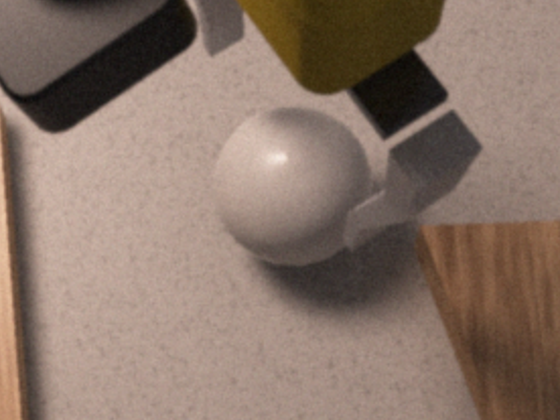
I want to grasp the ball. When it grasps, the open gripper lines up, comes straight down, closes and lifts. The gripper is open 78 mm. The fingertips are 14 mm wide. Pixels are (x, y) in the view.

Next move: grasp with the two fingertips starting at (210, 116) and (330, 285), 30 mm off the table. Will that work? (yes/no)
yes
